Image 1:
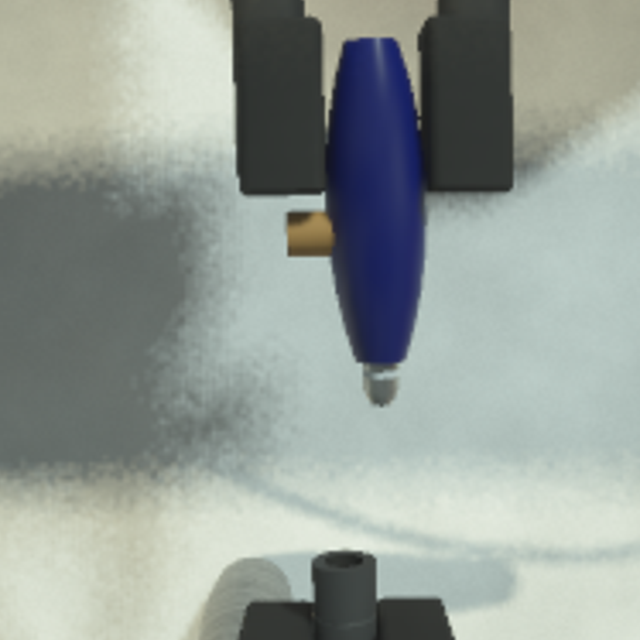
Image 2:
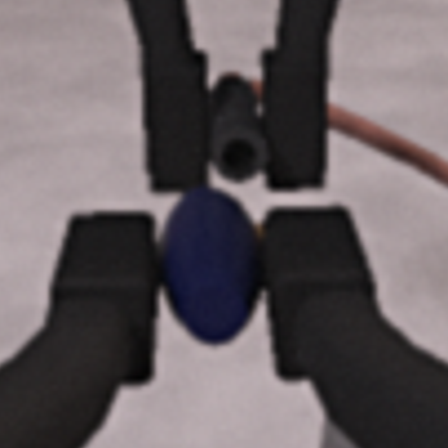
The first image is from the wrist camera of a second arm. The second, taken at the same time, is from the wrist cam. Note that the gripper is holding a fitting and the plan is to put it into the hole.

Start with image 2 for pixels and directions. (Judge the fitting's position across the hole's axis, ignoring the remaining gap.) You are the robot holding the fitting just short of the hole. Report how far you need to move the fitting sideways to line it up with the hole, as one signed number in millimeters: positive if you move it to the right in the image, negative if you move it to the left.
+4.0 mm
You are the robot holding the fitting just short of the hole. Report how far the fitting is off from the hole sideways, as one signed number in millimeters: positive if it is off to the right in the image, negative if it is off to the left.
-4.0 mm
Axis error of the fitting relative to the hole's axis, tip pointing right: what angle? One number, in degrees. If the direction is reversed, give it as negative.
-1
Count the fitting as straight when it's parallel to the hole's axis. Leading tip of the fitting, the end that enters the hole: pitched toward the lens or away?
Away
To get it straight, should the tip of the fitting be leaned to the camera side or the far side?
Lean it 5° to the camera side.
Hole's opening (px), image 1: (344, 560)
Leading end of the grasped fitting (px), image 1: (381, 403)
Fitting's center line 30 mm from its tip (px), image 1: (372, 90)
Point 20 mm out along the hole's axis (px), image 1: (339, 366)
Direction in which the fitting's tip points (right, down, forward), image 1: [0.04, 0.95, 0.32]
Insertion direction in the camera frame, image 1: [0.02, 0.97, 0.24]
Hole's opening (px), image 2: (239, 155)
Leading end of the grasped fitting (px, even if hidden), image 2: (205, 200)
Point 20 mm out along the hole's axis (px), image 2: (246, 216)
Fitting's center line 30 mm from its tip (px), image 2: (213, 295)
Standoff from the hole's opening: 16.3 mm
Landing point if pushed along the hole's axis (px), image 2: (204, 152)
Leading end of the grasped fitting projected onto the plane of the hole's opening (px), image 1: (383, 561)
